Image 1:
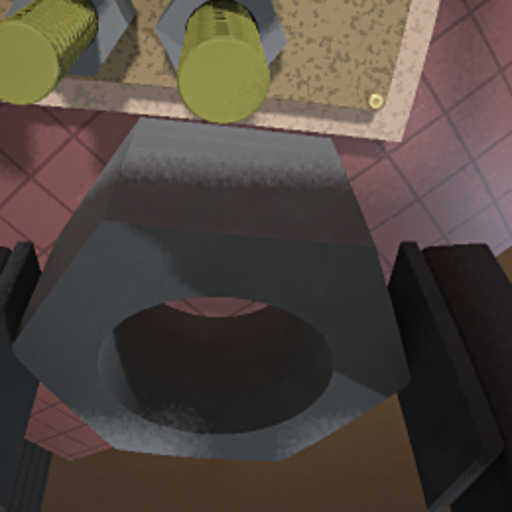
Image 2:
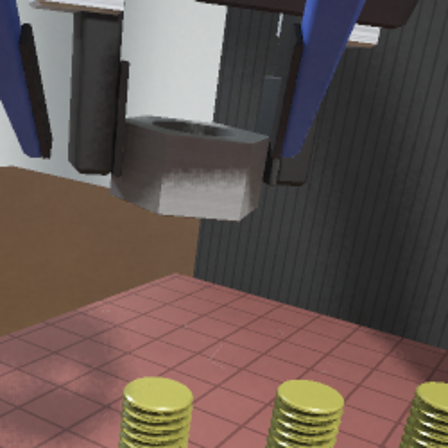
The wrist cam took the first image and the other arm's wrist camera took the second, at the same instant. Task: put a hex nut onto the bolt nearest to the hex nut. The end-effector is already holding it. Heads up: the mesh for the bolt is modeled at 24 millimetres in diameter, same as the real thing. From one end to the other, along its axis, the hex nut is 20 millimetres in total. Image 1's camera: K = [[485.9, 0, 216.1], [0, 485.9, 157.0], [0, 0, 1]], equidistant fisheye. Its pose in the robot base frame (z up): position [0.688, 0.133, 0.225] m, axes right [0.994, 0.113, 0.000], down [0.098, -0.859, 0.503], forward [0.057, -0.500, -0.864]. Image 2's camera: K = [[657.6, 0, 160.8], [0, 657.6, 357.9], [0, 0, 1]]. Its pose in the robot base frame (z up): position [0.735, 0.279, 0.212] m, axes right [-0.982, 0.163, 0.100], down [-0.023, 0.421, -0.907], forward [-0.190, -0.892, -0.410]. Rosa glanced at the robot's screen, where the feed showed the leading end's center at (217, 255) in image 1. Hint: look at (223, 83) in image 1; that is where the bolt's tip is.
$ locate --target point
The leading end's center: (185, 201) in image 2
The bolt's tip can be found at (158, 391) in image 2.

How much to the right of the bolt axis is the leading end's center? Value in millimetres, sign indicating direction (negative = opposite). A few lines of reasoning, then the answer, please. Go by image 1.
Leading end at (217, 255), bolt at (223, 83)
Gap along the axis ≈ 62.6 mm
Pushed straight on, it lands at (217, 83)
Its miss has a component of 6.2 px to the left
Scale that way ≈ 4.06 px/mm
Offset = 6.2 / 4.06 = 1.5 mm
Final answer: -1.5
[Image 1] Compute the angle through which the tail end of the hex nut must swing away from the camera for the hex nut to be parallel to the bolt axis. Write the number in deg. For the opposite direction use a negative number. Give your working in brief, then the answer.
If it were straight, the hex nut would be seen about 42° from end-on
It's seen about 40° from end-on
Its tail end leans 42 - 40 = 2° nearer to the camera, so its leading end points further from the camera
Final answer: 2
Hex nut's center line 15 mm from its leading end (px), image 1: (216, 340)
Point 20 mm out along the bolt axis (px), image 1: (224, 118)
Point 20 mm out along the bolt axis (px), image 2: (165, 335)
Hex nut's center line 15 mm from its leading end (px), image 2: (192, 148)
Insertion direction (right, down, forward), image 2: [-0.10, 0.91, 0.41]
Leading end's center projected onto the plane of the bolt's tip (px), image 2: (163, 391)
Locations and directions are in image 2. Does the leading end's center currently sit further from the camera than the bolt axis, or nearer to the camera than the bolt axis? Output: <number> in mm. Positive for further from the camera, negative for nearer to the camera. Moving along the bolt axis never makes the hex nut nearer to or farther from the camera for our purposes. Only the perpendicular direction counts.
0.5
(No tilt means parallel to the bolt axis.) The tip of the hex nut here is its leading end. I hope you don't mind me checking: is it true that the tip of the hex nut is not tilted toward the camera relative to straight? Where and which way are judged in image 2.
Yes
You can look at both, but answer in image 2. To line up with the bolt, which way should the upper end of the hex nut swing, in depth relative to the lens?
Away from the lens
